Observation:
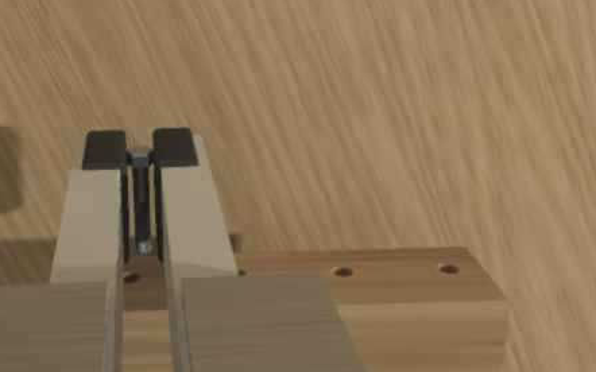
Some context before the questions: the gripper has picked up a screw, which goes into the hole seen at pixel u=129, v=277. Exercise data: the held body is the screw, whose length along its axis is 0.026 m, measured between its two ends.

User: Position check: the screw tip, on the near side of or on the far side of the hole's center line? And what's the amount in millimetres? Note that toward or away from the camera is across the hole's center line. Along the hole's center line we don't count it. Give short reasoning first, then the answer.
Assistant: Tip at (143, 249), hole at (129, 277)
Gap along the axis ≈ 1.4 mm
Pushed straight in, it lands at (143, 254)
Its miss has a component of 22.1 px to the far side
Scale that way ≈ 2.15 px/mm
Offset = 22.1 / 2.15 = 10.3 mm
=> 10.3 mm to the far side
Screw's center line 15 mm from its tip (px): (141, 192)
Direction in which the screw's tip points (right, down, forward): [0.02, 0.95, 0.32]
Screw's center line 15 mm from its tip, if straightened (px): (141, 192)
